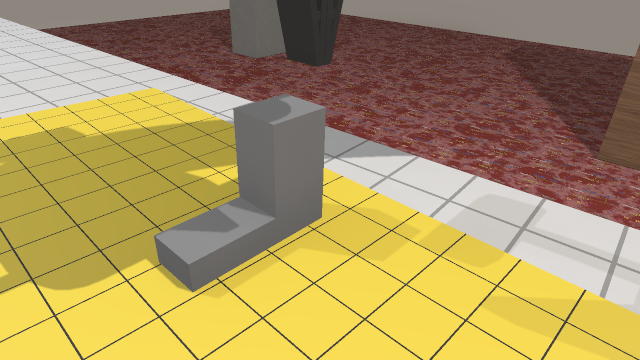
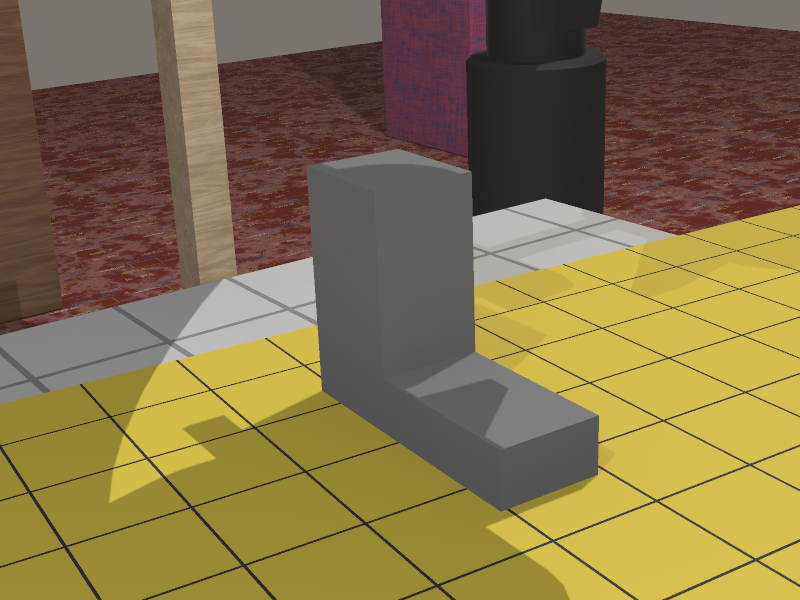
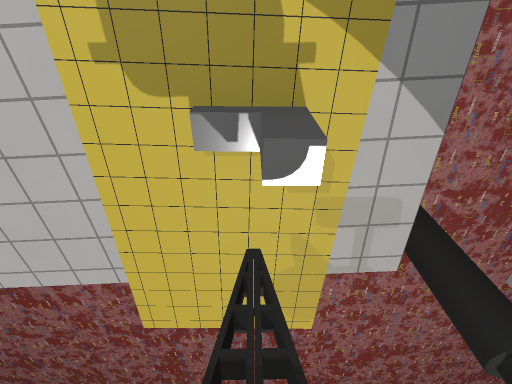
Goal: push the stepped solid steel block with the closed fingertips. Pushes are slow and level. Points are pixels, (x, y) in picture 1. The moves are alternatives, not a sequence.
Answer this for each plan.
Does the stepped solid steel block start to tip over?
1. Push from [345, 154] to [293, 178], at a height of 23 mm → No
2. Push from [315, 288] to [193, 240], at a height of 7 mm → No
